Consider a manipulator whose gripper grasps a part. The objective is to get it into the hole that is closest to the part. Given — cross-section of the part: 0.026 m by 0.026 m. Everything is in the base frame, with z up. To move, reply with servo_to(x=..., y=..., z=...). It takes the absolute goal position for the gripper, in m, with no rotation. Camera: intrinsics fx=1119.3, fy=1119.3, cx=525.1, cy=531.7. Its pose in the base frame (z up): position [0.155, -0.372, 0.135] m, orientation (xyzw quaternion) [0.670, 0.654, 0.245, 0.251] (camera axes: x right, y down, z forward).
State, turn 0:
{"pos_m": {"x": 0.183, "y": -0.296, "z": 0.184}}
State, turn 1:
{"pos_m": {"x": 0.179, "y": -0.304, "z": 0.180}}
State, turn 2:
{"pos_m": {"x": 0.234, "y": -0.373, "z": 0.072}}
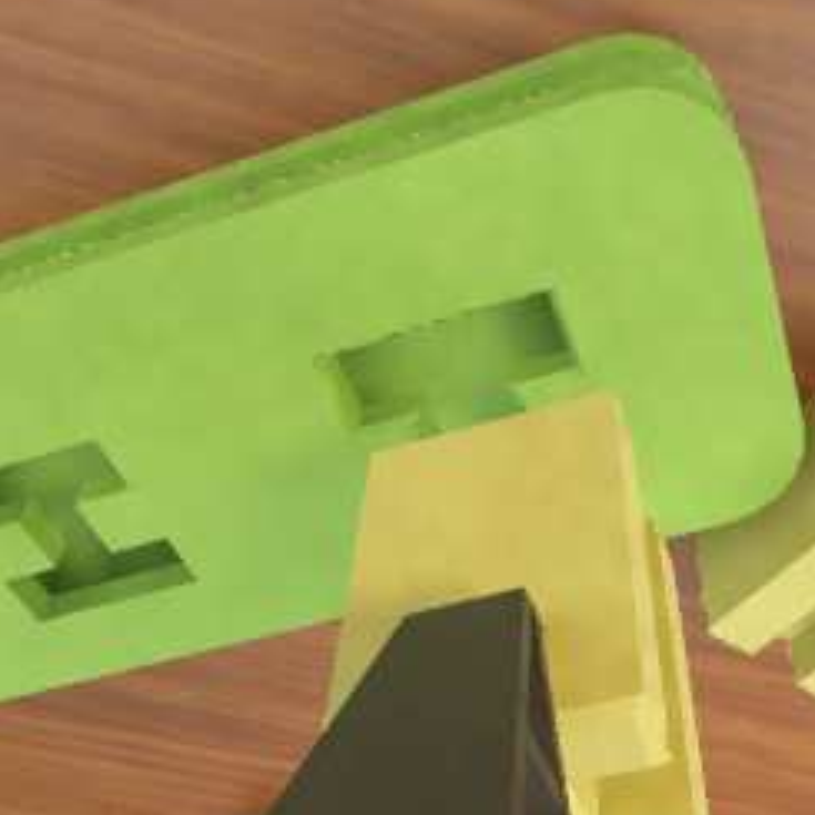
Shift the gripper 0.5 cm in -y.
servo_to(x=0.234, y=-0.378, z=0.072)
